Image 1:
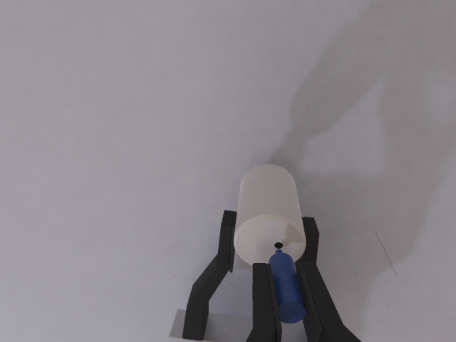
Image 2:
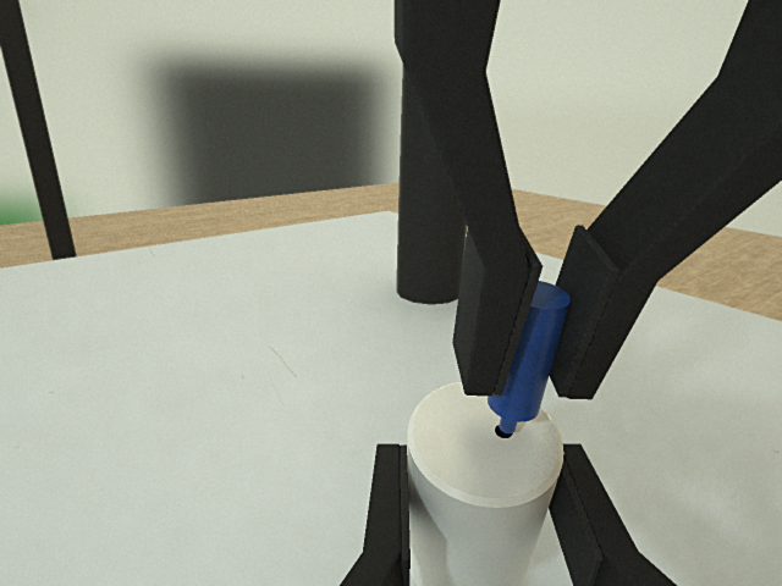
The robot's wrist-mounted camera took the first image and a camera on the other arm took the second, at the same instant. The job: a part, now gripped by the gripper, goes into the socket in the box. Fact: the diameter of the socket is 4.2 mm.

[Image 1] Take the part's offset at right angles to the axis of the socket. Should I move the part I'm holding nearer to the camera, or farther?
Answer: I should move it nearer.
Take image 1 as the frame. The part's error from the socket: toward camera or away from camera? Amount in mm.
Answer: Away from camera, 1.5 mm.
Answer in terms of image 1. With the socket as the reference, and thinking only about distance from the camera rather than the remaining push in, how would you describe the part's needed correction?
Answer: Closer to the camera
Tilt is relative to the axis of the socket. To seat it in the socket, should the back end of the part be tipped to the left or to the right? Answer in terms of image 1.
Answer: left
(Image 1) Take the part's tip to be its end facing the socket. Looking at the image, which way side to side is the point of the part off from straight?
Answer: Left
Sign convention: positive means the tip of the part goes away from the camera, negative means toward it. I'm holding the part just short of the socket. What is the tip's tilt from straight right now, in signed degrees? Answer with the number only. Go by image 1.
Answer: 5
